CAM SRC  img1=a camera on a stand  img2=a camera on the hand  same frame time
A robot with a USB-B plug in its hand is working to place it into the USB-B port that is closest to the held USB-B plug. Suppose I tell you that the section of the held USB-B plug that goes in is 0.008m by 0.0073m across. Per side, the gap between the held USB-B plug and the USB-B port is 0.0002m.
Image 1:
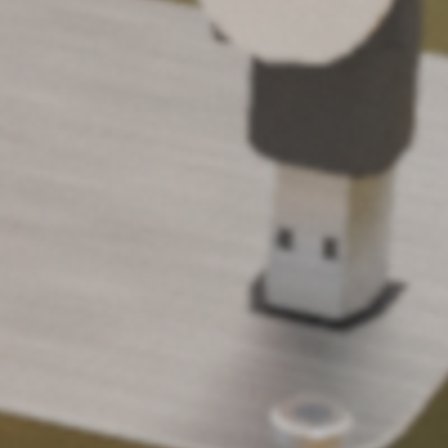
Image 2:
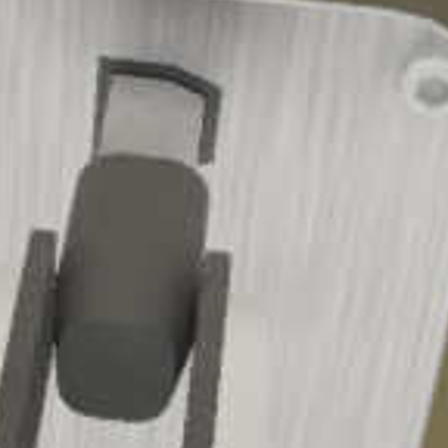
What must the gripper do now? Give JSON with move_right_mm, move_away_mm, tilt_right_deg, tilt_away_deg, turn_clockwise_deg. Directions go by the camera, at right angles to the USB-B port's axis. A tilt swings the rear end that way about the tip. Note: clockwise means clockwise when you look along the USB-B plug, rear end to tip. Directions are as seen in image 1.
{"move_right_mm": 0.0, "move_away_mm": 0.0, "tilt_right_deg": 0, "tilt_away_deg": 0, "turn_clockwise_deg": 0}
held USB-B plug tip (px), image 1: [320, 294]
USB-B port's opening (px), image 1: [319, 296]
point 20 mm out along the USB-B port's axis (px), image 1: [336, 47]
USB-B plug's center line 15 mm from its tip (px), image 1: [332, 108]
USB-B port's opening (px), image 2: [156, 118]
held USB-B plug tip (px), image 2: [156, 119]
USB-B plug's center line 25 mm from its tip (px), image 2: [122, 330]
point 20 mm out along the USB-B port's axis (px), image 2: [130, 281]
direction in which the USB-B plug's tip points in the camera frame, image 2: [0.11, -0.58, 0.81]
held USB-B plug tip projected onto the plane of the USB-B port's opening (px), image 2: [156, 118]
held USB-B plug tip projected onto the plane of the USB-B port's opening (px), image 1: [319, 296]
